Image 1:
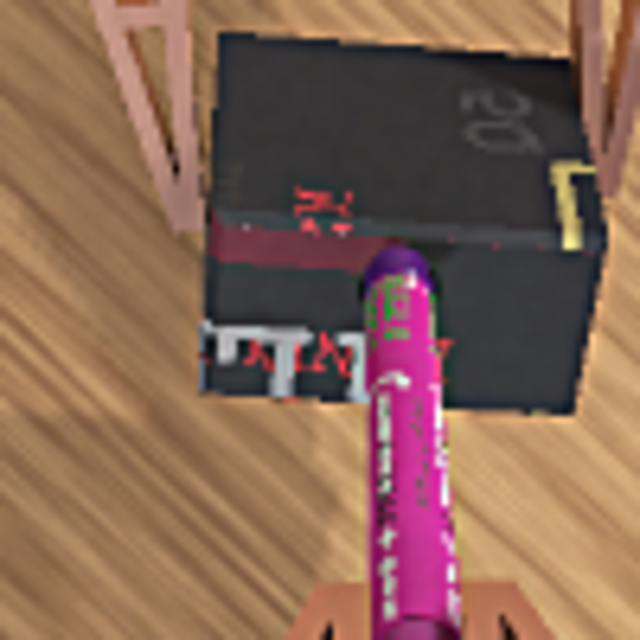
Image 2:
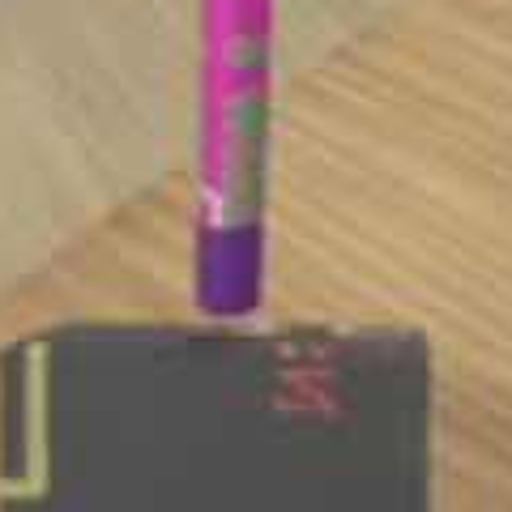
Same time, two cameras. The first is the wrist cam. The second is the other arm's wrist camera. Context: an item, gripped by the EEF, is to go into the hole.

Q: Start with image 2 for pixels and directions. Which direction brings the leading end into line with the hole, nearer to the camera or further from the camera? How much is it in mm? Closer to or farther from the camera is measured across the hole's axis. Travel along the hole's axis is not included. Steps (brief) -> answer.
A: Image 2: leading end at (227, 309), hole at (224, 338)
Image 1: leading end at (397, 274), hole at (399, 289)
Let g be the gap along the axis, d the offset away from image 2's camera, and s the offset to the right in image 2
s ≈ 0.3 mm
In image 2 it looks 3.0 mm out along the axis: 0.99 g + 0.1 d = 3.0
In image 1 it looks -1.7 mm out along the axis: 0.57 g + 0.82 d - 0.04 s = -1.7
Solving: g = 3.5 mm, d = -4.5 mm
Answer: Further, 4.5 mm

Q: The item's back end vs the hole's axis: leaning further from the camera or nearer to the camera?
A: Nearer
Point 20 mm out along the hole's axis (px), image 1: (408, 400)
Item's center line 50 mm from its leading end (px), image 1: (407, 461)
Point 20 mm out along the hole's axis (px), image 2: (224, 146)
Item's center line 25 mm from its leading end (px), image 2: (234, 65)
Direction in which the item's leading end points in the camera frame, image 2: [-0.01, 0.93, 0.37]
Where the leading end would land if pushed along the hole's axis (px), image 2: (227, 342)
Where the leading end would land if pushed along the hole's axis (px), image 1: (396, 256)
